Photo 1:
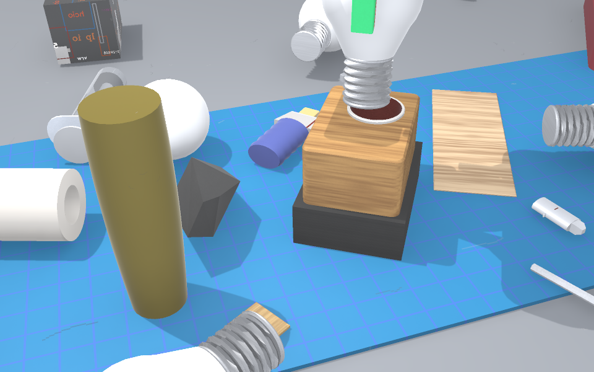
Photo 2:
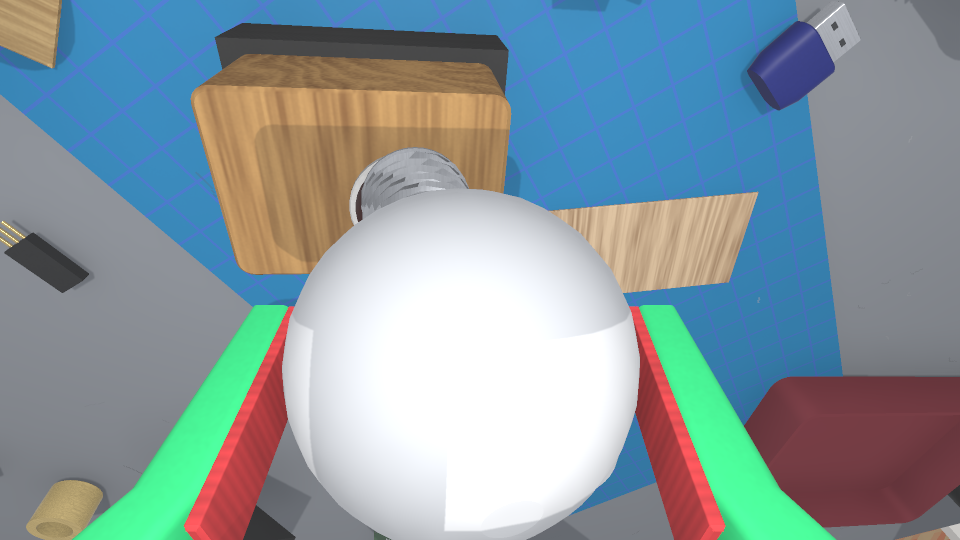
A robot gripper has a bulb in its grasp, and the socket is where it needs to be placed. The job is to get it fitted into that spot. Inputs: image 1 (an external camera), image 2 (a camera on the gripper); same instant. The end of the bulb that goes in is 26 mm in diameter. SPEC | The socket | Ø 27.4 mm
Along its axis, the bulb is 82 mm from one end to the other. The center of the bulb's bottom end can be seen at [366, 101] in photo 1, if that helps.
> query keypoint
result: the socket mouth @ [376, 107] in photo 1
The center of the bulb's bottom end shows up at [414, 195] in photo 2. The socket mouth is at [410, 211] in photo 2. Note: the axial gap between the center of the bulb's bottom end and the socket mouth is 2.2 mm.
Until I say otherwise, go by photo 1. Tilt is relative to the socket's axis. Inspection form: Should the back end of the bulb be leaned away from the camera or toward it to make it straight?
The back end should be leaned 7.8° toward the camera.
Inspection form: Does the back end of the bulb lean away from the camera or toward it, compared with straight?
The back end leans 7.8° away from the camera.
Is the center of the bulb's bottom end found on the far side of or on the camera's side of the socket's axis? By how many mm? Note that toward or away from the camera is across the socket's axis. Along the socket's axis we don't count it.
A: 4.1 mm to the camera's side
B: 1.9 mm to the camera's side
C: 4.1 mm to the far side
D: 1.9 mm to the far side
D
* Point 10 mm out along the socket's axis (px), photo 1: [377, 90]
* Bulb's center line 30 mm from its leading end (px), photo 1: [369, 45]
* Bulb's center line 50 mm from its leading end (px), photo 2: [454, 329]
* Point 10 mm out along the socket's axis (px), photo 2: [410, 231]
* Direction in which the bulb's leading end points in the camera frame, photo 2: [-0.24, -0.56, 0.79]
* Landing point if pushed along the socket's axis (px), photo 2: [414, 191]
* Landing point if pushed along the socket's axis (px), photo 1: [365, 105]
